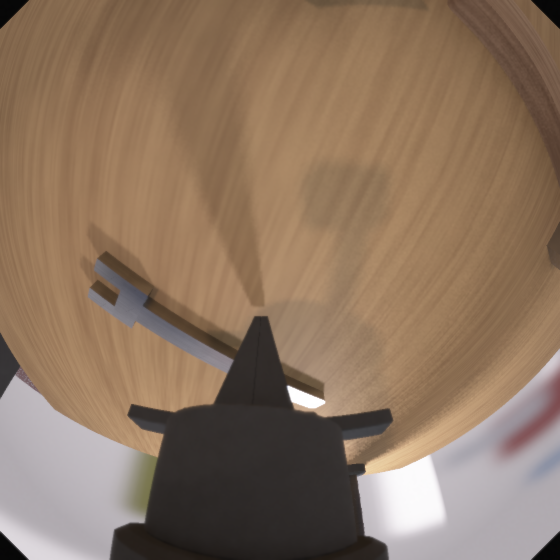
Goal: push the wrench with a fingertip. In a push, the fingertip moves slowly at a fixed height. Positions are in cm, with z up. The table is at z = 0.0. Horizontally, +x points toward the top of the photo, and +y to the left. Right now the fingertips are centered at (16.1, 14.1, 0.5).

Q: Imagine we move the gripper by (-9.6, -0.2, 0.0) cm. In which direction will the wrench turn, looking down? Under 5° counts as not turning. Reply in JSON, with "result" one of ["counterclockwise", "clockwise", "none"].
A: {"result": "clockwise"}

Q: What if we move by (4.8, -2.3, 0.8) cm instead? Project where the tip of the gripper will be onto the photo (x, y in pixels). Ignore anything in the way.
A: (317, 238)
